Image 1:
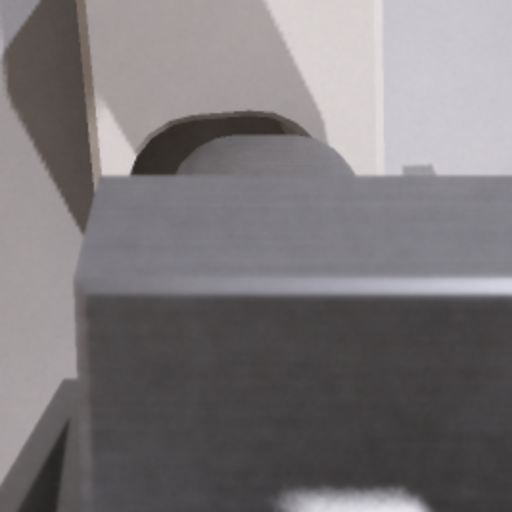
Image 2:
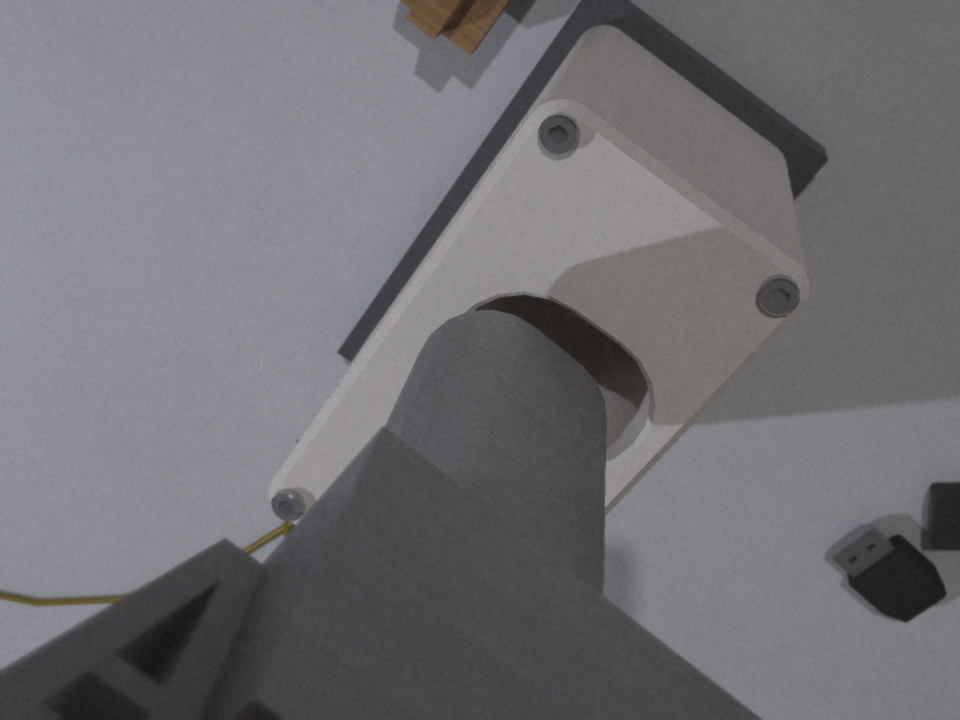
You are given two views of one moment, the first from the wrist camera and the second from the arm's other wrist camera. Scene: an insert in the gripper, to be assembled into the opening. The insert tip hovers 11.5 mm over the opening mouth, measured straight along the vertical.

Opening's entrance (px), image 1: [226, 196]
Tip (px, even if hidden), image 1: [262, 204]
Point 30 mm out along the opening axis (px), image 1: [235, 217]
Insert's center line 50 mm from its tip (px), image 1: [287, 287]
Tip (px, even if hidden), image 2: [510, 395]
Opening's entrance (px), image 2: [546, 386]
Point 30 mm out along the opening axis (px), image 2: [520, 473]
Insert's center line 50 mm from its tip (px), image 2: [477, 545]
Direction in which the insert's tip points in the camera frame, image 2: [0.11, -0.36, 0.93]
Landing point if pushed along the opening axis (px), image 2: [521, 366]
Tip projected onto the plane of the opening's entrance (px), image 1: [257, 196]

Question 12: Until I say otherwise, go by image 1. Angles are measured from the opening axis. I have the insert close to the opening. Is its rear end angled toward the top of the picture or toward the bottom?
Bottom

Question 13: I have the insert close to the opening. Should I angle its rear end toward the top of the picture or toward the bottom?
Top

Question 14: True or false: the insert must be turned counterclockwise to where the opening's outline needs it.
True

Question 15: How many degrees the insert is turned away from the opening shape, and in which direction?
4° clockwise

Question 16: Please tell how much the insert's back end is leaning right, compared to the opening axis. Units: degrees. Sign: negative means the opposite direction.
0

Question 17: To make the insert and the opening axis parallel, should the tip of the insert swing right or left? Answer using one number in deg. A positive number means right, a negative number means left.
0
